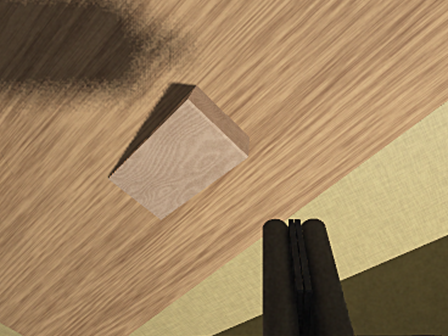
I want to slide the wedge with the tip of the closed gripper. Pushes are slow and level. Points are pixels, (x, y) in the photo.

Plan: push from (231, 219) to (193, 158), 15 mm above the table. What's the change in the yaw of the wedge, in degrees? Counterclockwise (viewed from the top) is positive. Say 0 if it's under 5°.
0
